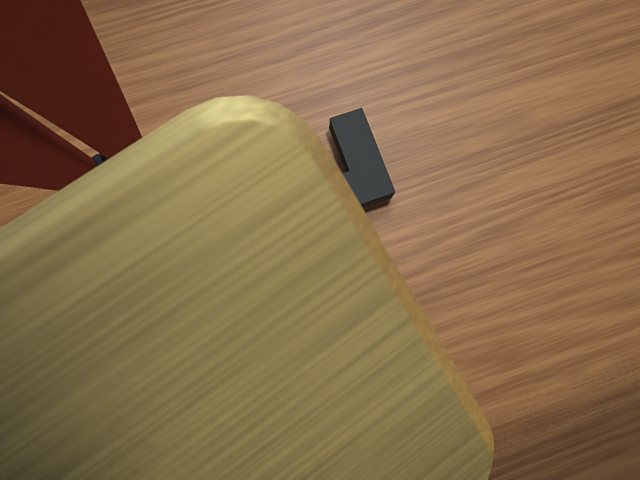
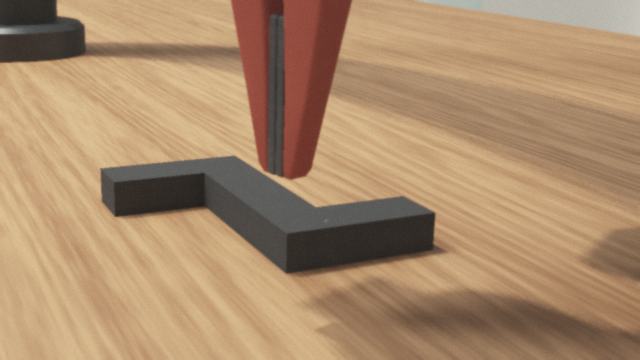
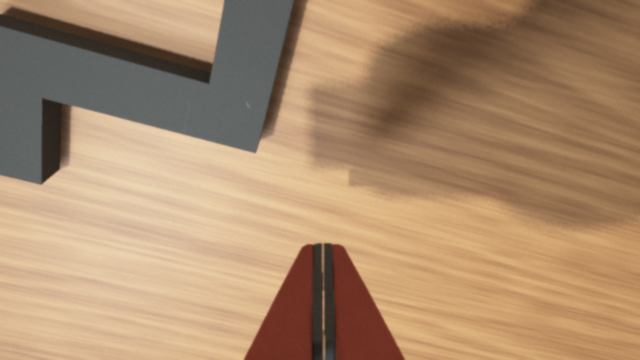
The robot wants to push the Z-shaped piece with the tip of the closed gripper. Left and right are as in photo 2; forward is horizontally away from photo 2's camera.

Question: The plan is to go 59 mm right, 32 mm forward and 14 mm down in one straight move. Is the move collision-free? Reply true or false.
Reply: true
